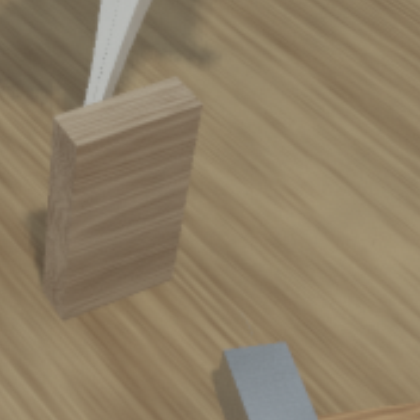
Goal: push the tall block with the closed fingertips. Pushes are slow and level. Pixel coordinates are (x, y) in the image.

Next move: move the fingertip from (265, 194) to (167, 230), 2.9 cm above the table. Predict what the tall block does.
It slides along with almost no turn.
